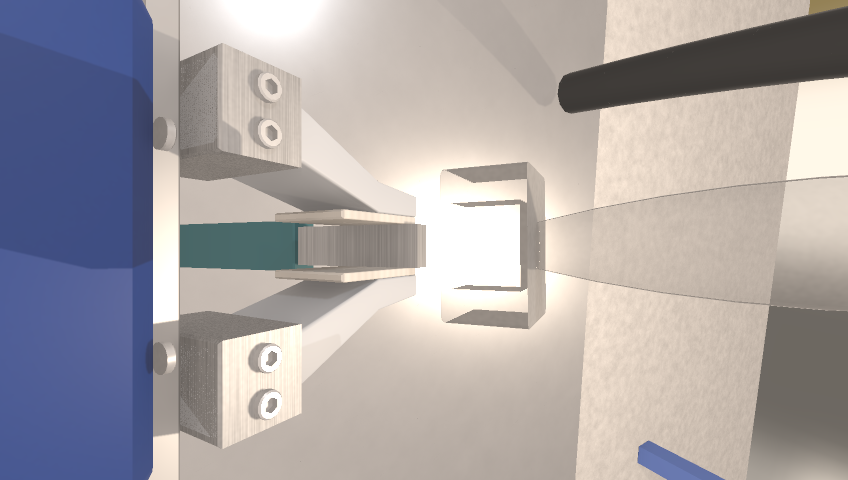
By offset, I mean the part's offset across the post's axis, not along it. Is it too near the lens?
Yes
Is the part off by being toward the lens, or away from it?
Toward the lens, 45 mm.
